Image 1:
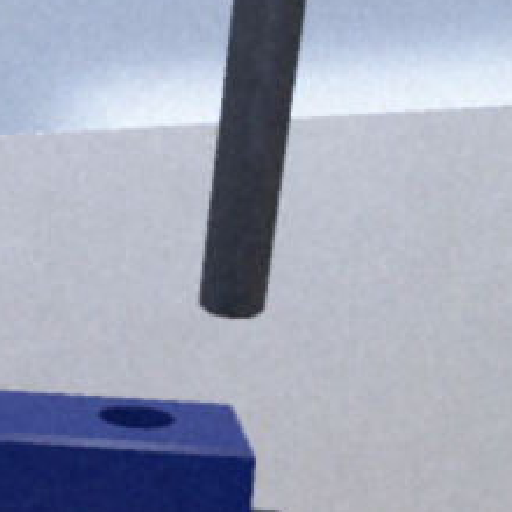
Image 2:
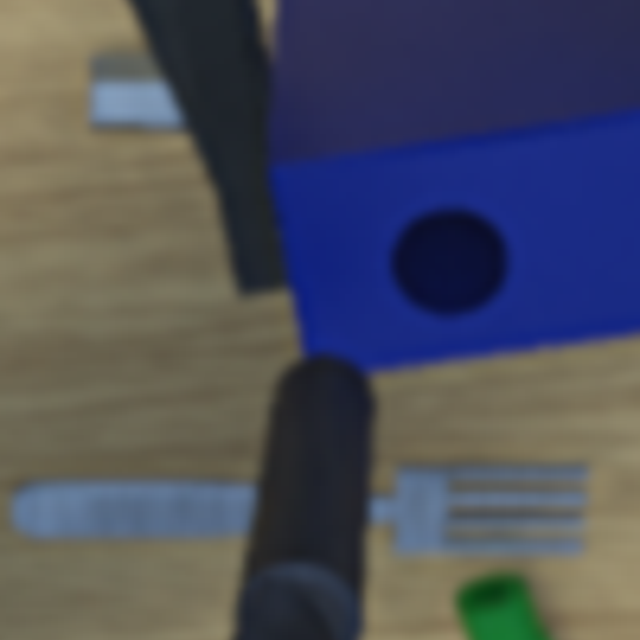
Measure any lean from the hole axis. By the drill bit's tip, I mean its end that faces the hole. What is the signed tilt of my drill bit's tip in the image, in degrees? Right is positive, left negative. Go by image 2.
2°

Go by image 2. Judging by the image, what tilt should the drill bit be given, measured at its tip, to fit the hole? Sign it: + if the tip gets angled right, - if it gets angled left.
-2°

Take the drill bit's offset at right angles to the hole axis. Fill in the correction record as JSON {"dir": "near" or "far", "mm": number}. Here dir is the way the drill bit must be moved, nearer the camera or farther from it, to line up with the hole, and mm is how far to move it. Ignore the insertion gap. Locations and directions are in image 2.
{"dir": "near", "mm": 4}

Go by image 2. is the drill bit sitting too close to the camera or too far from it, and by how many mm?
too far from the camera, 4 mm

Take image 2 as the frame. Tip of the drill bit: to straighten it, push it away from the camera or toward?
Toward

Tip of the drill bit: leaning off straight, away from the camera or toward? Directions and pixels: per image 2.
Away

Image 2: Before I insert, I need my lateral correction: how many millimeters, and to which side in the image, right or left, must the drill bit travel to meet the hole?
9 mm, right

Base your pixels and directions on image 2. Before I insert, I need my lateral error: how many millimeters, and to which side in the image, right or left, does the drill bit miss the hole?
9 mm, left
